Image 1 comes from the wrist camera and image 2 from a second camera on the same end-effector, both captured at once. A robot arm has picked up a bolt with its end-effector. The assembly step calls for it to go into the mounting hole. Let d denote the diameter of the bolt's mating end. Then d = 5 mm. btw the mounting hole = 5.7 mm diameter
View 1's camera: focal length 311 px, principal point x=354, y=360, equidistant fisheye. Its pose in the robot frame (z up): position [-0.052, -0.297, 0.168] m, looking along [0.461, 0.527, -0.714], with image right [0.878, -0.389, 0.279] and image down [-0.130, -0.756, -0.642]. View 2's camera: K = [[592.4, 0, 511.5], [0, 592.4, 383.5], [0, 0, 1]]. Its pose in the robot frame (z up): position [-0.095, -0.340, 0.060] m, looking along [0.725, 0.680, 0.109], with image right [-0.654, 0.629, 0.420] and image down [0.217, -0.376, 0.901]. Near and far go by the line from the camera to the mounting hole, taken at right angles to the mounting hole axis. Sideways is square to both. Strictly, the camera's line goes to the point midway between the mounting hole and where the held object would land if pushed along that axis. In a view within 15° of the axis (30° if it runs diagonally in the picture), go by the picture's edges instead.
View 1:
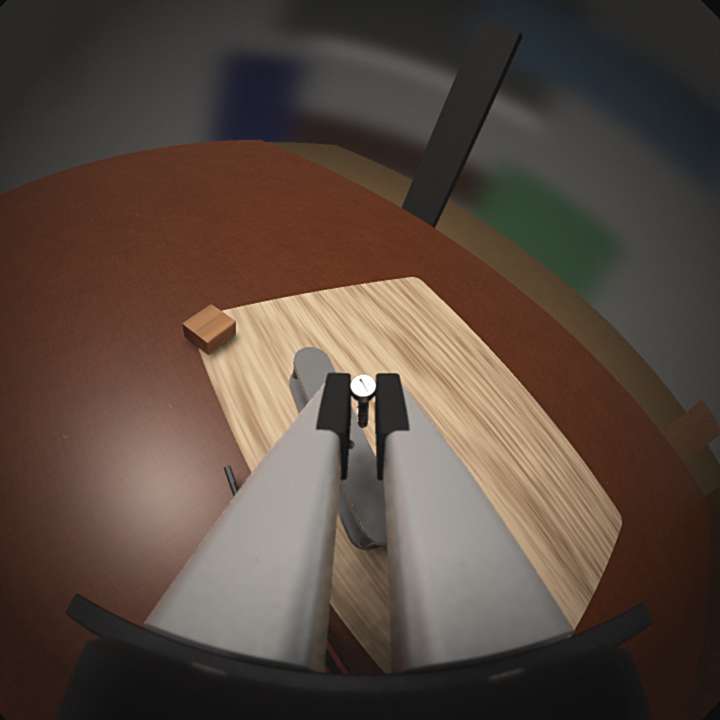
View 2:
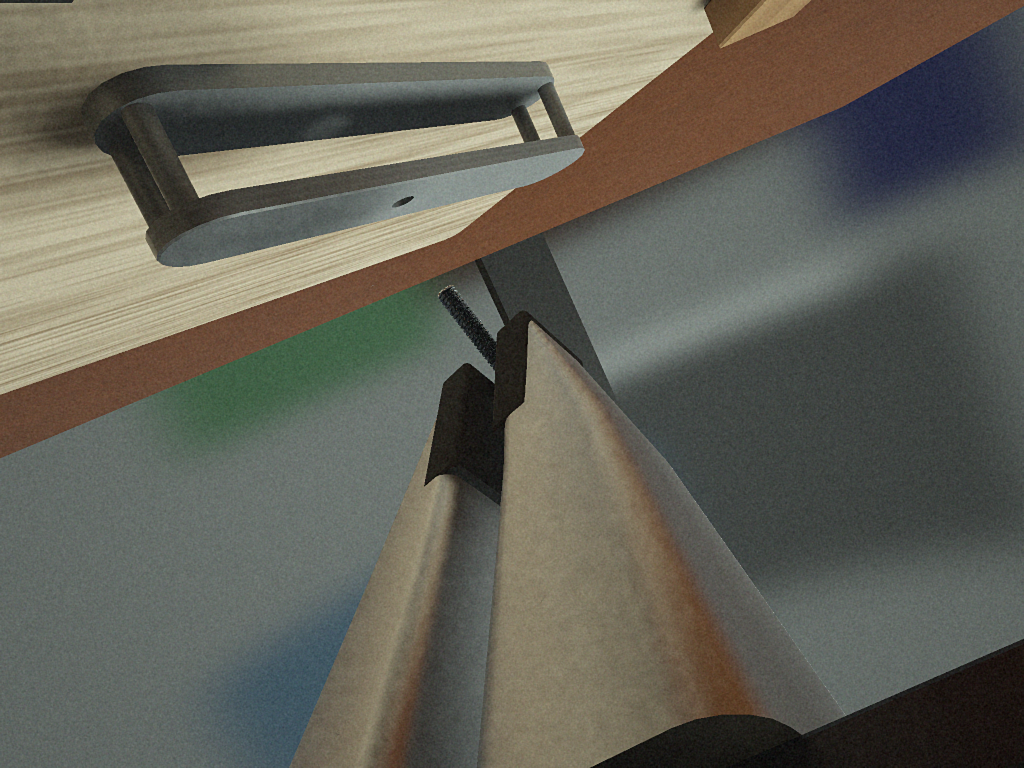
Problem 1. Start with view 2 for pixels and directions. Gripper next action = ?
Tilt the bolt's rear end 12° left and 15° away from the camera, pivoting on its tip. Then guide it straight in.
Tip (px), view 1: x=362, y=423
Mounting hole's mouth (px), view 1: x=349, y=444
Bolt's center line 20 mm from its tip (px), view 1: x=363, y=404
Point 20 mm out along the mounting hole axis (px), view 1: x=361, y=426
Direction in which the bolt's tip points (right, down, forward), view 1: [0.02, 0.56, 0.83]
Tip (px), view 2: x=445, y=291
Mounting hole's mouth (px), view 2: x=402, y=201
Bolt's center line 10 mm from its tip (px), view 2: x=470, y=323
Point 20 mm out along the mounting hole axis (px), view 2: x=439, y=280
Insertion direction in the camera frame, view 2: [-0.42, -0.90, -0.11]
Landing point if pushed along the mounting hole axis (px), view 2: x=402, y=201
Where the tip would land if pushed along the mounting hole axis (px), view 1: x=349, y=444
